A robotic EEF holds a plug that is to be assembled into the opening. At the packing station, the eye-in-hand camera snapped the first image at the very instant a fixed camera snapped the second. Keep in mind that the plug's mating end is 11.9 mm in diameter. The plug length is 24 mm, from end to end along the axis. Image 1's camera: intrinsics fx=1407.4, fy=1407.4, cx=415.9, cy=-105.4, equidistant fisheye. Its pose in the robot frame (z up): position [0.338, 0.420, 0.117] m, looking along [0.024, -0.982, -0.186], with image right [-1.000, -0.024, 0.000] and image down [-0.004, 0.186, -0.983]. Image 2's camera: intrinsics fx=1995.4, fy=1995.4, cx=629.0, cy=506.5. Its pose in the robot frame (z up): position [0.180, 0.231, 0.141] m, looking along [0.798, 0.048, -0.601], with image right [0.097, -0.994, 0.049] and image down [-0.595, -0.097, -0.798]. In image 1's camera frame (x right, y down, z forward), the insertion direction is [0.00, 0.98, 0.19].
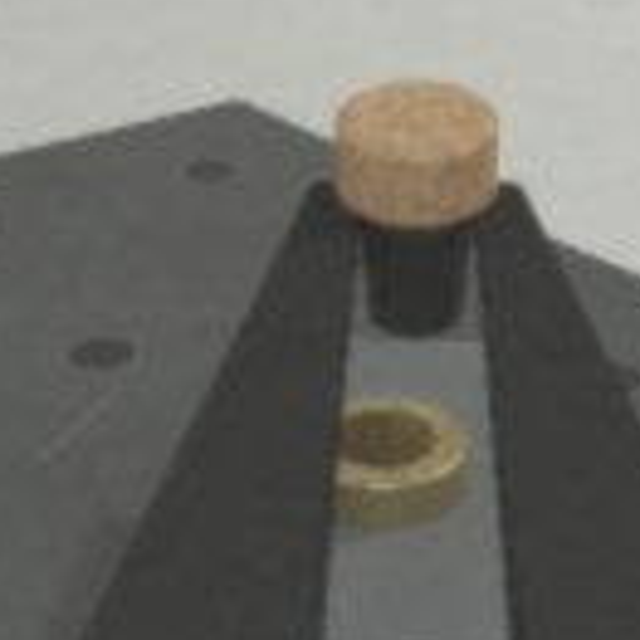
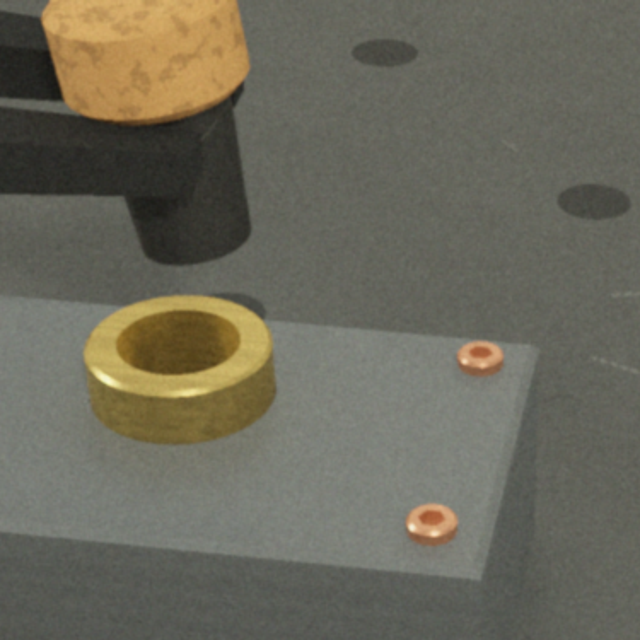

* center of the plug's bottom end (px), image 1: (415, 310)
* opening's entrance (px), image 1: (382, 438)
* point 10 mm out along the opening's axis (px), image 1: (382, 360)
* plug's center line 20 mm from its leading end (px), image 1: (416, 150)
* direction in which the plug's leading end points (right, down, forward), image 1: [-0.01, 0.95, 0.32]
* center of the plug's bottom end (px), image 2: (196, 238)
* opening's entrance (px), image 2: (178, 341)
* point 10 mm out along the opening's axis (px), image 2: (169, 254)
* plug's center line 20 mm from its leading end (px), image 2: (147, 38)
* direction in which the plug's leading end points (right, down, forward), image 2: [0.09, 0.80, 0.60]
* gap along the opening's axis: 14 mm
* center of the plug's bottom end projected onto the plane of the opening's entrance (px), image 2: (208, 364)
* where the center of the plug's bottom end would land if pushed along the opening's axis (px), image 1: (415, 419)
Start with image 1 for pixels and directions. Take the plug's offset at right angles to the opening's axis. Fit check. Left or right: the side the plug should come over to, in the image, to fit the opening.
Left
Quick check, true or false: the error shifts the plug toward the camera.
False
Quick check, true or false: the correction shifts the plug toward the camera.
True
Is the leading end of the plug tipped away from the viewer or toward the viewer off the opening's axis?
away
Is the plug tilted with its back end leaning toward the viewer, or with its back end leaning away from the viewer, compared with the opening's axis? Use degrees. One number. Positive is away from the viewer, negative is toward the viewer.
-8
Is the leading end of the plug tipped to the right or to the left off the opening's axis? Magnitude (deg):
0°
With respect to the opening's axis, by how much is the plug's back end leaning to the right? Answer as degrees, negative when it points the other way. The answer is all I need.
0
